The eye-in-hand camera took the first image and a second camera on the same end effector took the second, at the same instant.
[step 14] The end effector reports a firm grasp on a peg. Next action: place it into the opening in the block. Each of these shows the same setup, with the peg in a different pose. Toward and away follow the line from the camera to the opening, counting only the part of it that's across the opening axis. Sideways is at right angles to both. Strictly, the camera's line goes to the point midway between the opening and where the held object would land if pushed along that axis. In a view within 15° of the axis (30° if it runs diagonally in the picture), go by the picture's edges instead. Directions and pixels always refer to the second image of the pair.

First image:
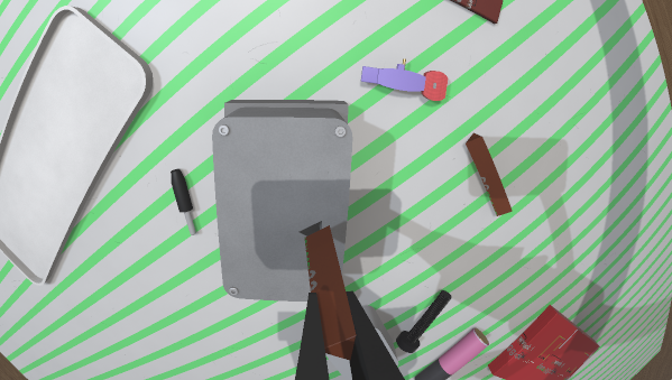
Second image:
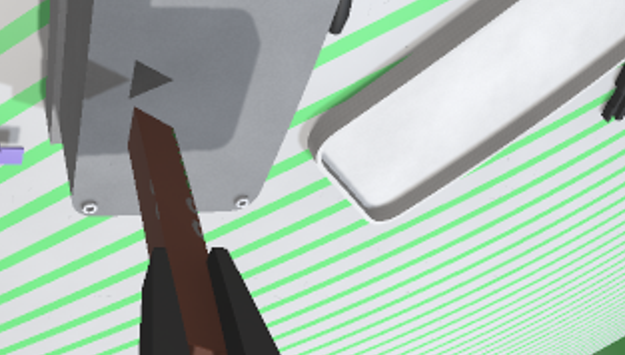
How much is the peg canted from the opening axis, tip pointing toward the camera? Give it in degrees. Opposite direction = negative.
-4.7

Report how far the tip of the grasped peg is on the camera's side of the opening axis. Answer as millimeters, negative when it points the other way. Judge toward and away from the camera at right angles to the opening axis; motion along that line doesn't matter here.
-3

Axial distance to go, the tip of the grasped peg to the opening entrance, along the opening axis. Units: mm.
12 mm

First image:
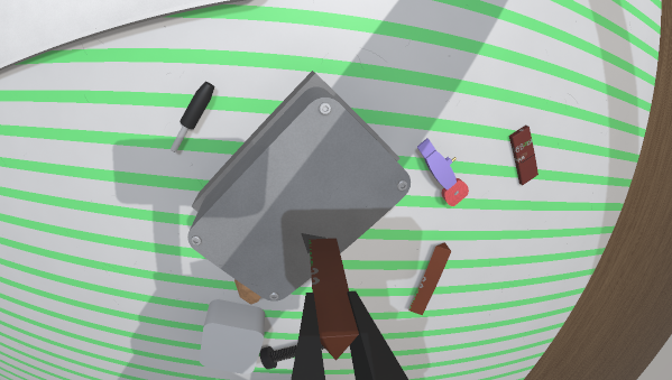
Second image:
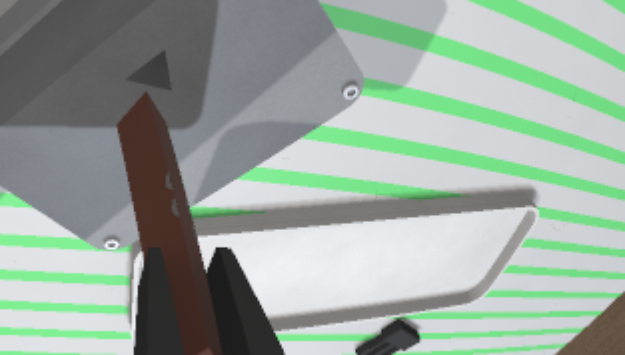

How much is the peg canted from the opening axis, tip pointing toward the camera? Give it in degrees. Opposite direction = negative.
6.5

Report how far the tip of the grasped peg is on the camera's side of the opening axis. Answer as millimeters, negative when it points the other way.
-3

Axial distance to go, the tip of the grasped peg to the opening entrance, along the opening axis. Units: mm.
10 mm

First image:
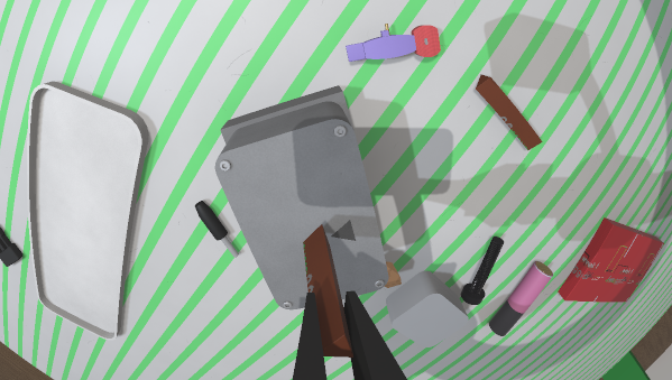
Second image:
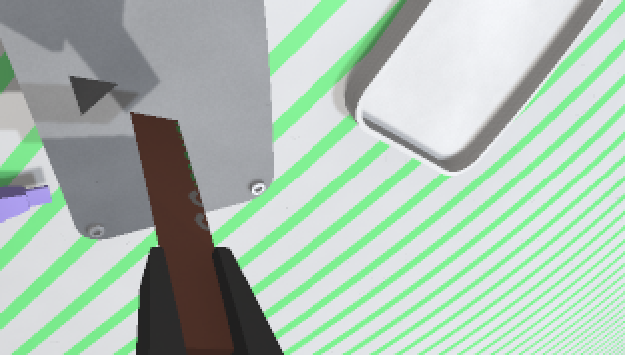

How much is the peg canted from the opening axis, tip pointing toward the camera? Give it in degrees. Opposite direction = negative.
1.0

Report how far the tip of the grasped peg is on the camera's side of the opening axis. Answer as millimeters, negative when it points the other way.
-8

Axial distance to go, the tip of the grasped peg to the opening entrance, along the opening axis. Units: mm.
9 mm

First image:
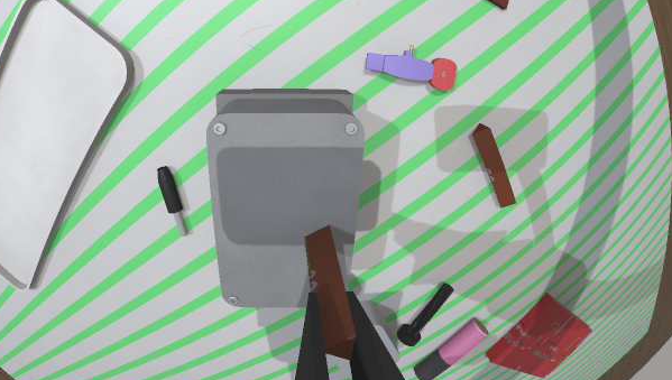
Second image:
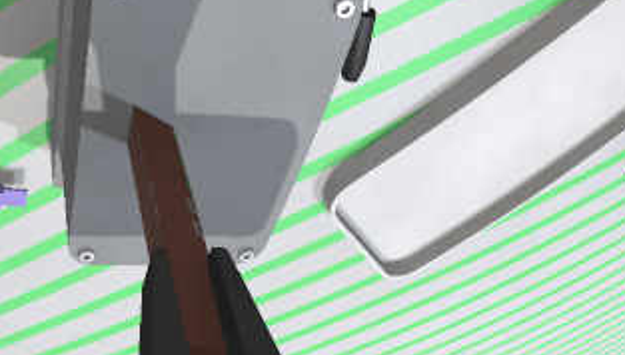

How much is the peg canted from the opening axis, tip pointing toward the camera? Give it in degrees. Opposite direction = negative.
0.0

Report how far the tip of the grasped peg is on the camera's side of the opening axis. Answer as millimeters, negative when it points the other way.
0

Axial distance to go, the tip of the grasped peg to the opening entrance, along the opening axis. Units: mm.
0 mm

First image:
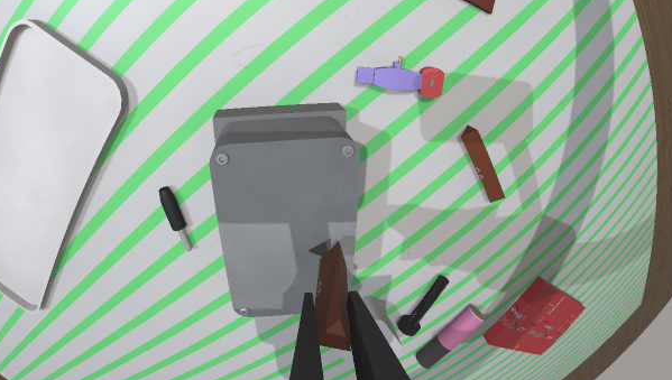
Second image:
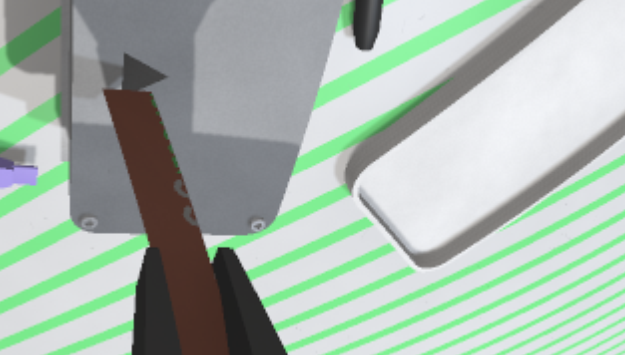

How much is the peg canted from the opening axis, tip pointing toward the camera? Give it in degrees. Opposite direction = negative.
17.0

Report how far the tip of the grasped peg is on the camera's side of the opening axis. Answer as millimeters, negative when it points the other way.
-1

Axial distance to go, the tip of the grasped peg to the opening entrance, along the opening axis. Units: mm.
7 mm

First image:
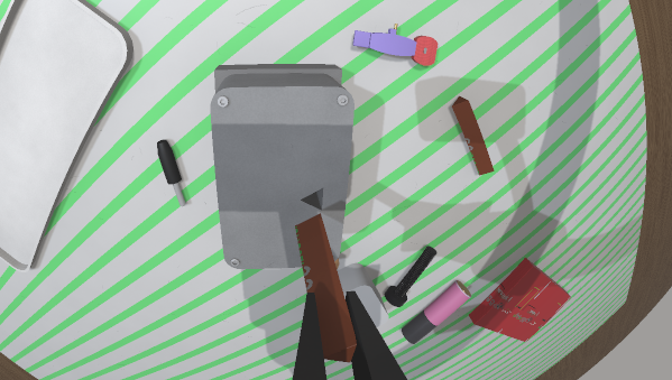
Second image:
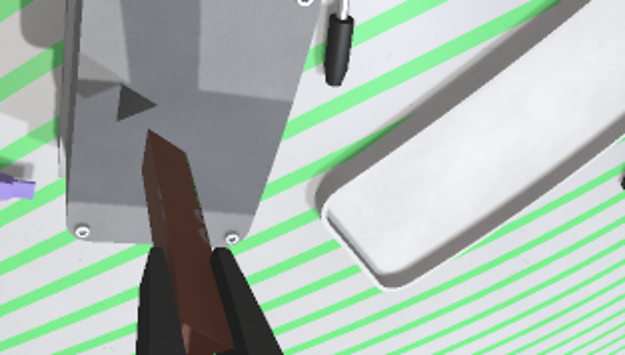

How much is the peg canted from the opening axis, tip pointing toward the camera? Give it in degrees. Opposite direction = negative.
-5.2

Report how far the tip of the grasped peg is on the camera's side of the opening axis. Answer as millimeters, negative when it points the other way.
-1

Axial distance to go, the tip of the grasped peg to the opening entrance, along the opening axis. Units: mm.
20 mm
